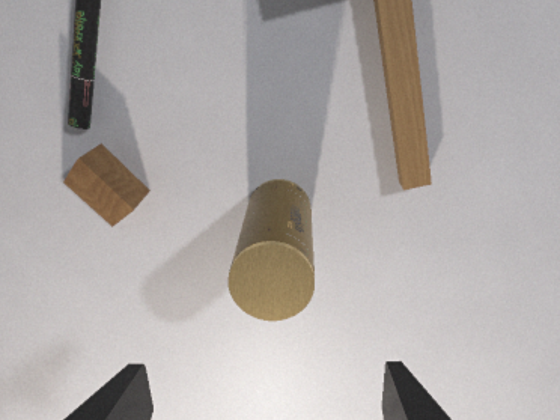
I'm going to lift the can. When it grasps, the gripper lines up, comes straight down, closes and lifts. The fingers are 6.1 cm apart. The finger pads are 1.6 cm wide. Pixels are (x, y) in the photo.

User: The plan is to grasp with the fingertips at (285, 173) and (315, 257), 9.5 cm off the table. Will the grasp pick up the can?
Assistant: No
